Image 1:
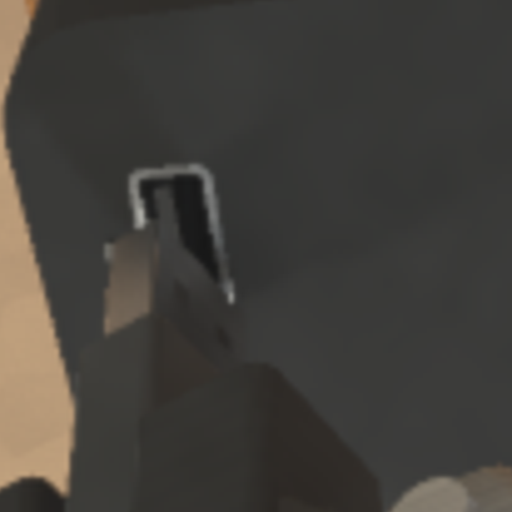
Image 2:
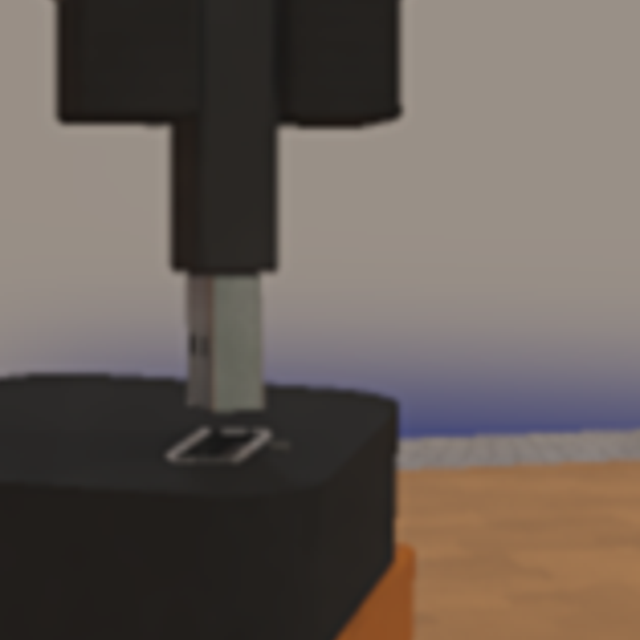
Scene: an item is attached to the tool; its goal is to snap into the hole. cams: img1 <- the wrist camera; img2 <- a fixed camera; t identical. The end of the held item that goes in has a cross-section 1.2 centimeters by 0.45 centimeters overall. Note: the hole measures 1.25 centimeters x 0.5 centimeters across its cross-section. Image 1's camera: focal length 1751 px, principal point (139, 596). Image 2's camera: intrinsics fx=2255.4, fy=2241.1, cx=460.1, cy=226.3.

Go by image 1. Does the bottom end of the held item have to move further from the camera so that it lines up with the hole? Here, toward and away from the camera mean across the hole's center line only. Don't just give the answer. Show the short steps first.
Image 1: tip at (180, 279), hole at (182, 245)
Image 2: tip at (223, 408), hole at (219, 445)
Let g be the gap along the axis, d the offset away from image 1's camera, and s the offset to the right in image 1
s ≈ 0.4 mm
In image 1 it looks 2.6 mm out along the axis: 0.55 g + 0.83 d = 2.6
In image 2 it looks 3.3 mm out along the axis: 0.98 g + 0.17 d + 0.11 s = 3.3
Solving: g = 3.1 mm, d = 1.1 mm
Final answer: No

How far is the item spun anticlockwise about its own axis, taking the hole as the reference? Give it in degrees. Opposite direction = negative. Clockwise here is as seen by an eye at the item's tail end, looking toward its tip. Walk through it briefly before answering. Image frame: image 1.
Across its tip, its midline runs from (157, 292) to (204, 266)
Matched to the hole, that would run from (152, 283) to (209, 276)
So it's rolled about 26° anticlockwise
Final answer: 26

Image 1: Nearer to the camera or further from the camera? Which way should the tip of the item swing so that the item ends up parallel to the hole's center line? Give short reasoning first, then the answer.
If it were straight, the item would be seen about 35° from end-on
It's seen about 40° from end-on
Its tail end leans 40 - 35 = 5° further from the camera, so its tip points nearer to the camera
Final answer: Further
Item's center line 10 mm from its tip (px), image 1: (176, 368)
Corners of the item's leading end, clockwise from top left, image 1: (110, 242), (157, 215), (248, 315), (202, 340)
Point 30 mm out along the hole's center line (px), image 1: (133, 497)
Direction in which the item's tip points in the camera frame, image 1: [0.05, -0.77, 0.64]
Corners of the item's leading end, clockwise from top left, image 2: (186, 404), (234, 403), (263, 412), (211, 413)
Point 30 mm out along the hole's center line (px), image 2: (227, 107)
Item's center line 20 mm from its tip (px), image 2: (222, 184)
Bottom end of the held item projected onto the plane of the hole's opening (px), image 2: (222, 443)
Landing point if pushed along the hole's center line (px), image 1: (185, 257)

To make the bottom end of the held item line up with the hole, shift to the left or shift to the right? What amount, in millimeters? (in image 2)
0.2 mm left
